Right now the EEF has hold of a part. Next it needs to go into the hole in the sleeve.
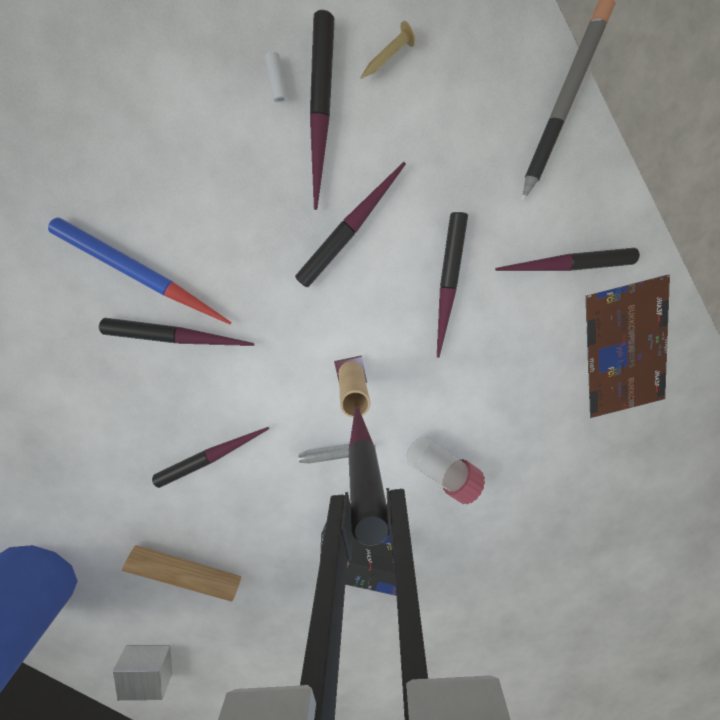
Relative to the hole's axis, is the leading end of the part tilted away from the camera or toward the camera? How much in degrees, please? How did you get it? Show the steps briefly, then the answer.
If it were straight, the part would be seen about 26° from end-on
It's seen about 21° from end-on
Its back end leans 26 - 21 = 5° toward the camera, so its leading end points away from the camera
Answer: away, 5 degrees
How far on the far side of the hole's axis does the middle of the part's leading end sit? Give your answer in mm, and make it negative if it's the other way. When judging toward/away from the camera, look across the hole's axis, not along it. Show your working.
Leading end at (356, 408), hole at (355, 404)
Gap along the axis ≈ 8.4 mm
Pushed straight in, it lands at (355, 401)
Its miss has a component of 2.7 px toward the camera
Scale that way ≈ 1.6 px/mm
Offset = 2.7 / 1.6 = 1.7 mm
Answer: -1.7
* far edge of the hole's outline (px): (356, 415)
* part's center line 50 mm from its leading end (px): (362, 452)
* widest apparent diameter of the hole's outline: 26 px
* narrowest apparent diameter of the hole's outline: 23 px
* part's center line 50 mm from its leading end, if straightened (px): (364, 460)
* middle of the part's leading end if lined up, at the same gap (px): (356, 410)
